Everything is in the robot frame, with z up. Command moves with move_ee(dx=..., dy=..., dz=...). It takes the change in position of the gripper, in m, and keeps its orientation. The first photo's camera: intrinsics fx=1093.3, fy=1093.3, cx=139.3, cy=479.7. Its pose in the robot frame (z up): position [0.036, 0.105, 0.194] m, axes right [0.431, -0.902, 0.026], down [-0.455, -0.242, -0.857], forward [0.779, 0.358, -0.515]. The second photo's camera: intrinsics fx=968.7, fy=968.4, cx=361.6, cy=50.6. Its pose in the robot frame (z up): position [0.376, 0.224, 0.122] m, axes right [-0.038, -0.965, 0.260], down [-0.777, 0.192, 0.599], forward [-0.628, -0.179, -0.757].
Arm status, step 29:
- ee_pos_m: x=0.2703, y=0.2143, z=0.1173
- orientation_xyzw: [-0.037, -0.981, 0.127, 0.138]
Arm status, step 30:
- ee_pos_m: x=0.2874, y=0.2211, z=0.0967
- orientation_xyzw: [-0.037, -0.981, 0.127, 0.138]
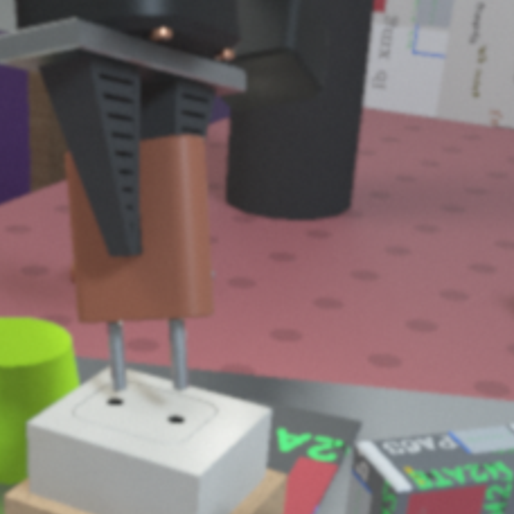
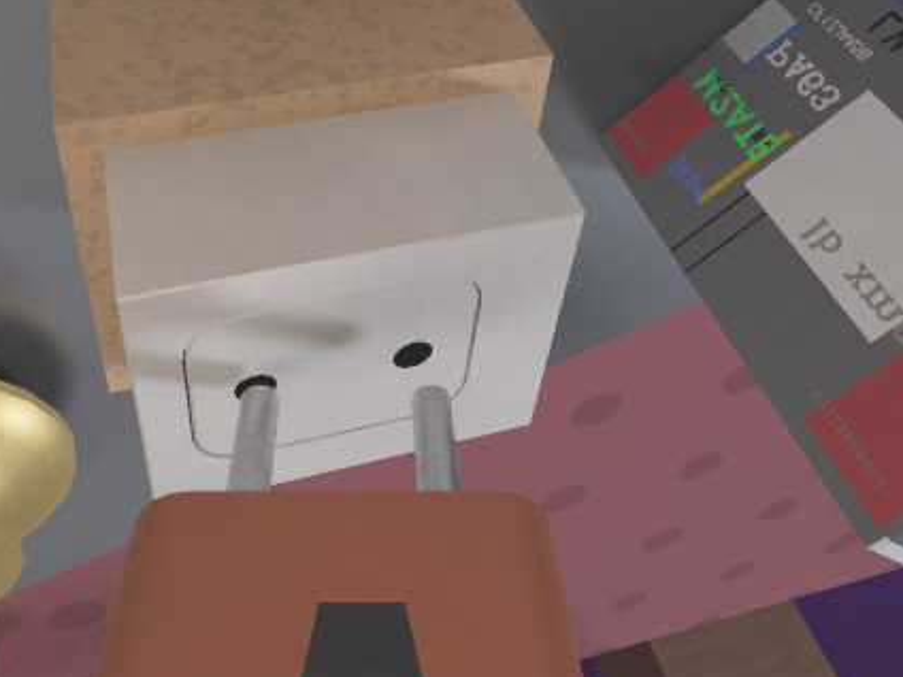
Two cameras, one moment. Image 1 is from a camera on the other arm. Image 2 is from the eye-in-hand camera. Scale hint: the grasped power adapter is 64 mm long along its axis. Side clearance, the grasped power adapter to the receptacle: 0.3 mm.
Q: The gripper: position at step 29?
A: x=0.2703, y=0.2143, z=0.1173
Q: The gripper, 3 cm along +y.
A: move_ee(dx=0.0000, dy=0.0300, dz=0.0000)
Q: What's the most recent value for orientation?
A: [-0.037, -0.981, 0.127, 0.138]
